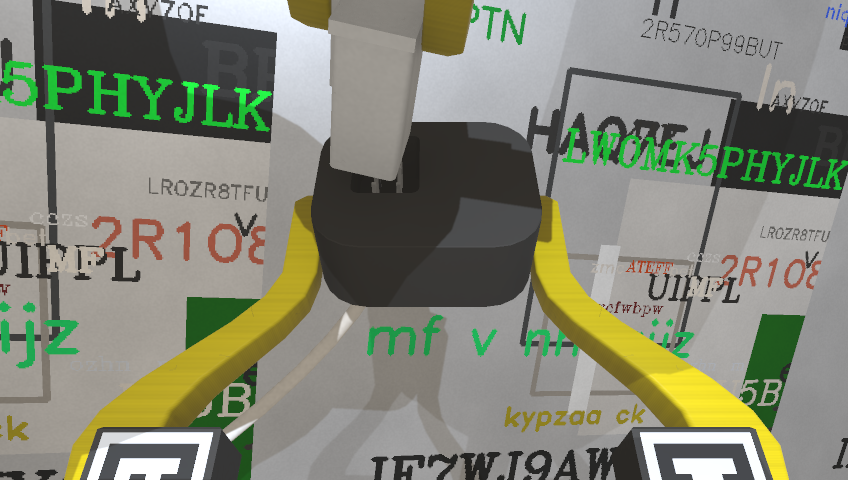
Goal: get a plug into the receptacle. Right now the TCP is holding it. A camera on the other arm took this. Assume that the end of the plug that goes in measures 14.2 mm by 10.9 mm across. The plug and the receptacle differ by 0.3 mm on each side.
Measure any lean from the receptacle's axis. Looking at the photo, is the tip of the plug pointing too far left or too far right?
It's pointing too far left.

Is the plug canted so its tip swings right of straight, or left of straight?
Left

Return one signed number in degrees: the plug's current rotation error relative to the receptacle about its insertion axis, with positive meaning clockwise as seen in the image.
10

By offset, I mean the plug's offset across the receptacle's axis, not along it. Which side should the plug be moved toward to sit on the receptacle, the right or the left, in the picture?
right

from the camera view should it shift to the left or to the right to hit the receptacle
to the right
